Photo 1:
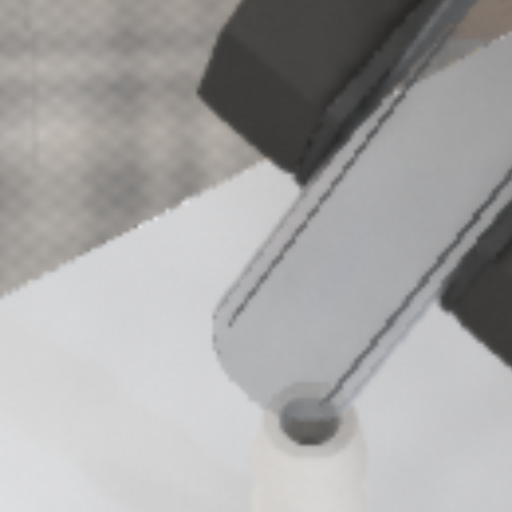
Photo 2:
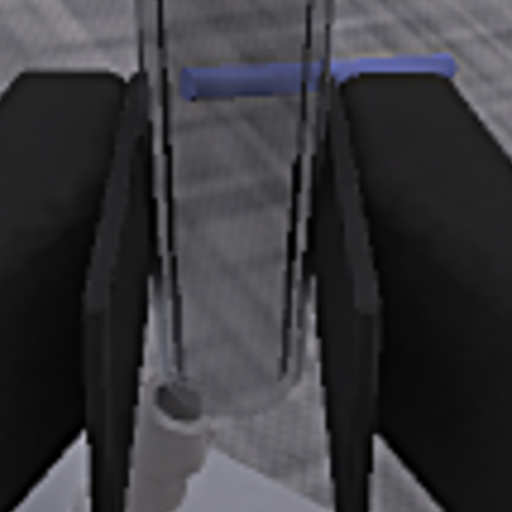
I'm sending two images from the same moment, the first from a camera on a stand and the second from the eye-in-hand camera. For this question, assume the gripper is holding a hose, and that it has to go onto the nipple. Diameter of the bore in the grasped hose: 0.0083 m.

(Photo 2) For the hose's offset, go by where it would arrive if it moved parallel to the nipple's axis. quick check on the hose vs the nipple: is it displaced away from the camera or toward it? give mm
away from the camera, 1 mm
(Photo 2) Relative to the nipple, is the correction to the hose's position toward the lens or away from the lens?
Toward the lens
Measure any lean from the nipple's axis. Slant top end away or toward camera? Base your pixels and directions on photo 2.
away
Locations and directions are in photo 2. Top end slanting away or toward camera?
toward
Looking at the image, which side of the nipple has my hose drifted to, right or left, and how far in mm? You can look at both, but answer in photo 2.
Right, 2 mm
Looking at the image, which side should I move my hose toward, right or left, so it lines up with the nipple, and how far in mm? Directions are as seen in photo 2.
Left, 2 mm
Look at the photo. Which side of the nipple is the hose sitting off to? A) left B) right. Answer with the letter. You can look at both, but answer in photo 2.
B
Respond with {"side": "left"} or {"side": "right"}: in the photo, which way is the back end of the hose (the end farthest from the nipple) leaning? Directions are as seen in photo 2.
{"side": "left"}
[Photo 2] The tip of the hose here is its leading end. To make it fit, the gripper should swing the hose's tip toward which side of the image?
Left
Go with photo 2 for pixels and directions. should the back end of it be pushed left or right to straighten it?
right
